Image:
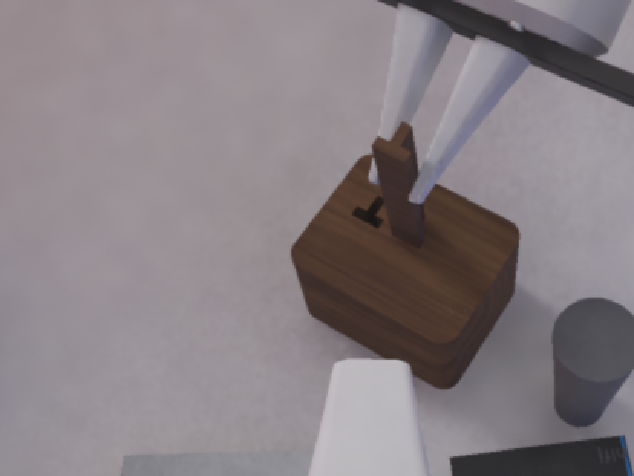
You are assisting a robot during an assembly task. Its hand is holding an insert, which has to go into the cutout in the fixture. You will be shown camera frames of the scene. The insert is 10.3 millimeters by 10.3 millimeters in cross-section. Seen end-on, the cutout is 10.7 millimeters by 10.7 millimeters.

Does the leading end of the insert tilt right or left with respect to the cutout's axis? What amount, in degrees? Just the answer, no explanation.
Right, 2°
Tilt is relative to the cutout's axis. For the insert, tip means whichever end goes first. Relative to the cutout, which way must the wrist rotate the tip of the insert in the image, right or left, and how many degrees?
Left, 2 degrees
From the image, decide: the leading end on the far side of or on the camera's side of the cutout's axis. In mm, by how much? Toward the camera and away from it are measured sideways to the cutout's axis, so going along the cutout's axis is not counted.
Camera's side, 10 mm
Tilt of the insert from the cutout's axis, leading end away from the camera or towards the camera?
Away
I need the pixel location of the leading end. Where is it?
[413, 229]
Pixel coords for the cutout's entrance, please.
[373, 209]
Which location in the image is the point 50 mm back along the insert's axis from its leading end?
[402, 166]
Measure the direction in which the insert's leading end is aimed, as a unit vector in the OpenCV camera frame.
[0.05, 0.37, 0.93]
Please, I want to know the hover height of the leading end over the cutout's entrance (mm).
1 mm
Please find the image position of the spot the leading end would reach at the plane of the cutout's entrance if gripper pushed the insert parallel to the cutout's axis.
[413, 230]
